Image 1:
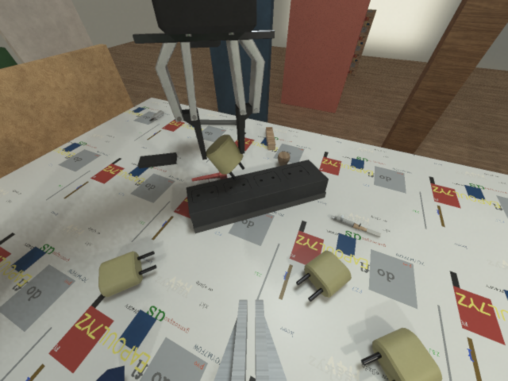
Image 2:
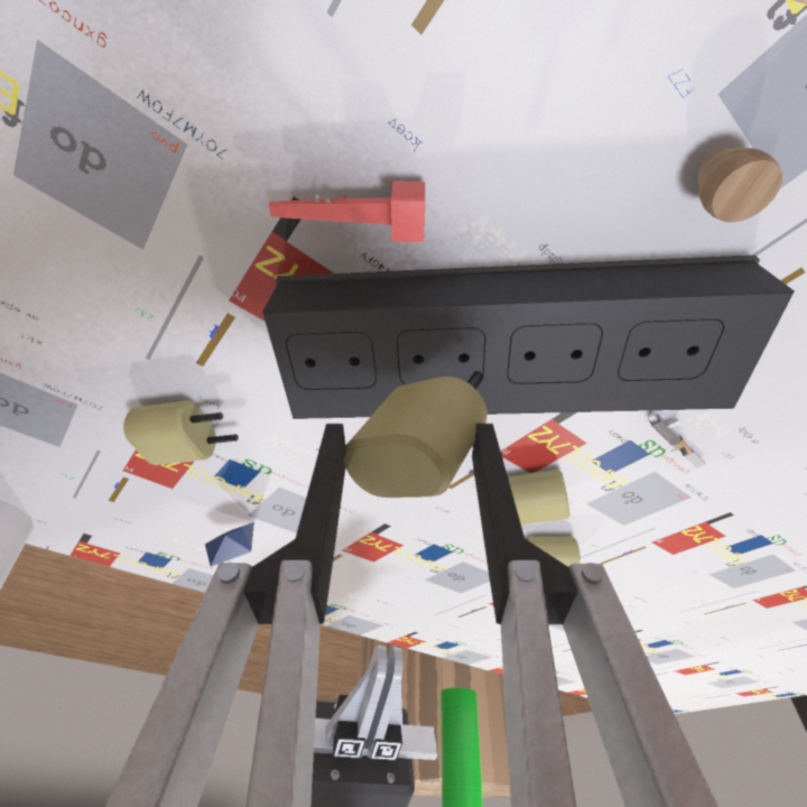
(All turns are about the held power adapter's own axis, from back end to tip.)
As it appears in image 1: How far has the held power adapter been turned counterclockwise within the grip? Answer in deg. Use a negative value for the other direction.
30

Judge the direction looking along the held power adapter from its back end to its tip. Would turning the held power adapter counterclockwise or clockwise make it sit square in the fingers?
Clockwise

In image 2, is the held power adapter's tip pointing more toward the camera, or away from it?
Away
